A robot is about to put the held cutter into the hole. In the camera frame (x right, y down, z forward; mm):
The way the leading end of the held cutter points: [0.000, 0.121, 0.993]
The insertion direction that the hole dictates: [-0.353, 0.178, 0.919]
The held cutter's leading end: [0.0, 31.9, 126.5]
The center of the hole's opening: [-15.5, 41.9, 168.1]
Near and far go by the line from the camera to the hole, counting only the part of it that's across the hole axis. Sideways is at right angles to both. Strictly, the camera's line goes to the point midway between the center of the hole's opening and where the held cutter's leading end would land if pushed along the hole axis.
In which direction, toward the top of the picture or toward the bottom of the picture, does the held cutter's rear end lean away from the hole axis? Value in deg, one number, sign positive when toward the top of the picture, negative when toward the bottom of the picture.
-7.5
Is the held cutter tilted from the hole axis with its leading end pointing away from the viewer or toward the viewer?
away
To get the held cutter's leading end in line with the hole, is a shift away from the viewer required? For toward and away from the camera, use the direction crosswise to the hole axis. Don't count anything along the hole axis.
yes
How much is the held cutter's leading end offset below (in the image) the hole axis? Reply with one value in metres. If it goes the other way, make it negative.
-0.0018
